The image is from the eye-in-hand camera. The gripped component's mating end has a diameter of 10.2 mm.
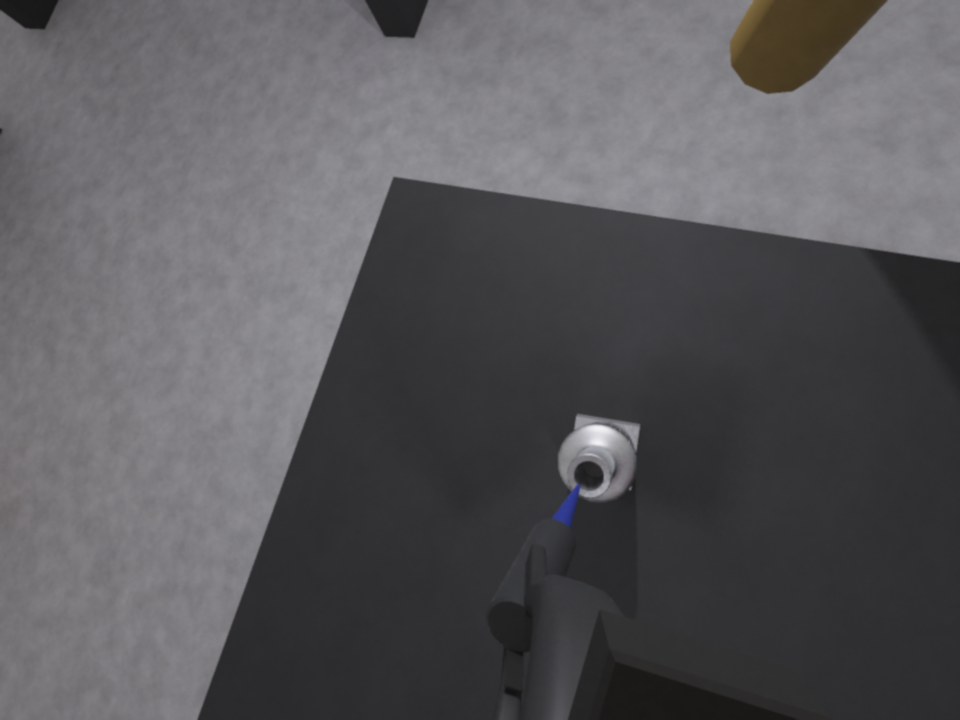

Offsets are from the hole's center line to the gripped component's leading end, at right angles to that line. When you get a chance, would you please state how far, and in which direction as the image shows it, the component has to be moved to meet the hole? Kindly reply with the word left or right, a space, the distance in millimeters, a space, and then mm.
right 4.2 mm
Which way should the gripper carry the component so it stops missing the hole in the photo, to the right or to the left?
It should carry it to the right.
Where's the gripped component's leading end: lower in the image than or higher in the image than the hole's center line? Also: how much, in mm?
Lower, 3.8 mm
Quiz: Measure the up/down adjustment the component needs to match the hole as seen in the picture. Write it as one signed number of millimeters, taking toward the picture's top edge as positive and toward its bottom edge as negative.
+3.8 mm
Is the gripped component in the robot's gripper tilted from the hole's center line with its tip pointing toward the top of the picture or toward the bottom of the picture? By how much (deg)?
Up, 14°
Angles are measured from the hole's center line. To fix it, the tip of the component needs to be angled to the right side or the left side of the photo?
It needs to be angled to the left side.
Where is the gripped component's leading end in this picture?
(578, 486)
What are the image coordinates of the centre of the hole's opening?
(588, 475)
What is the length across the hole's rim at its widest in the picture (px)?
31 px
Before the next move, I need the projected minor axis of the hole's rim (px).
29 px
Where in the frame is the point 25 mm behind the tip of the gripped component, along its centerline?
(568, 508)
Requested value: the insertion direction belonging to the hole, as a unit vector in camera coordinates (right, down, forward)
[0.30, 0.10, 0.95]
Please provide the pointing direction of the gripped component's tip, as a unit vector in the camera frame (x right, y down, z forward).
[0.37, -0.15, 0.92]
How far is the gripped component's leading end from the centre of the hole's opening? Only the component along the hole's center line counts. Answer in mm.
Hard to tell when looking along the axis: about 0 to 19 mm. A side view would settle it.
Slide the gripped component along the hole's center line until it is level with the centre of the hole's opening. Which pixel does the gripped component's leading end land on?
(580, 483)
